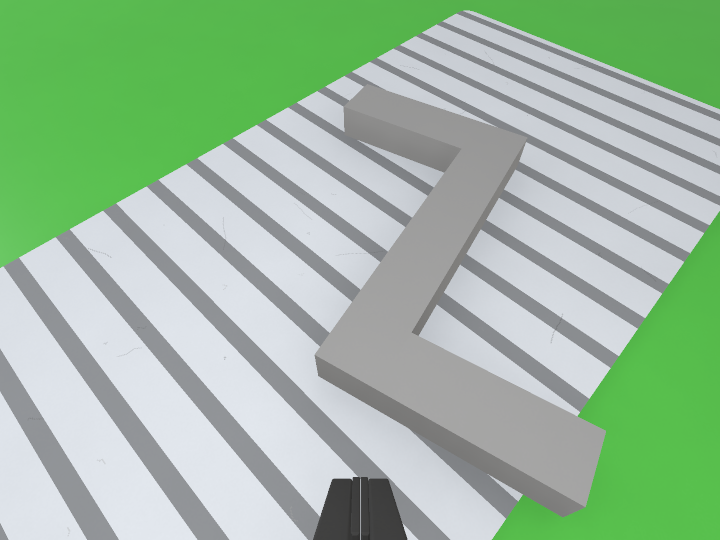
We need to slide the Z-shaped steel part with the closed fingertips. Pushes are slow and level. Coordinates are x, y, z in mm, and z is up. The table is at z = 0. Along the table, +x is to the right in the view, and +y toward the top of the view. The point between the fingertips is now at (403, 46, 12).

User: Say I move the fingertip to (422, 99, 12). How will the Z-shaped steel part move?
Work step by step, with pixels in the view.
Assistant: The push goes from (360, 493) to (412, 331).
In the view, it goes mostly up.
The center of mass is at (437, 240). Projected to the push's height, it's at (438, 234).
The push's line passes through the center of mass.
Pushing up, through the center of mass, slides it with almost no turn.
Answer: It slides along with almost no turn.

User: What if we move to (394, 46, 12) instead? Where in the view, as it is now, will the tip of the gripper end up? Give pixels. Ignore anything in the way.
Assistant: (328, 493)

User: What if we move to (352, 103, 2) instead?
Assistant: (226, 335)
